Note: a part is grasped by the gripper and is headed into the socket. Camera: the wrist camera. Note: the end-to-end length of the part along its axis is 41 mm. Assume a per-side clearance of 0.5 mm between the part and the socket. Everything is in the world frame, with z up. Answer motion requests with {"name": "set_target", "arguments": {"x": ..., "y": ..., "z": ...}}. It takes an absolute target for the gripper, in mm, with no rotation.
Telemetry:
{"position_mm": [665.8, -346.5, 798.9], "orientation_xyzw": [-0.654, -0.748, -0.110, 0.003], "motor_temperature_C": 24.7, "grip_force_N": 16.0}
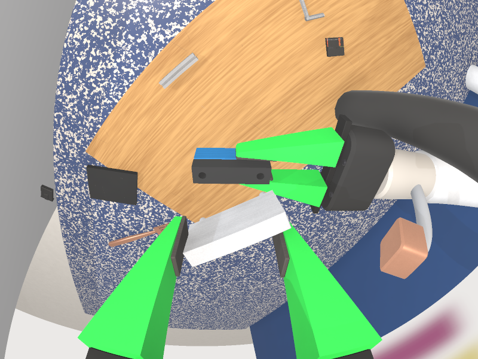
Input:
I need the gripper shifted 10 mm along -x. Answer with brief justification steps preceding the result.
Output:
Now at [665.8, -346.5, 798.9]
Move by [-10.0, 0.0, 0.0]
x: 665.8 - 10.0 = 655.8
y: -346.5 + 0.0 = -346.5
z: 798.9 + 0.0 = 798.9
Answer: {"name": "set_target", "arguments": {"x": 655.8, "y": -346.5, "z": 798.9}}
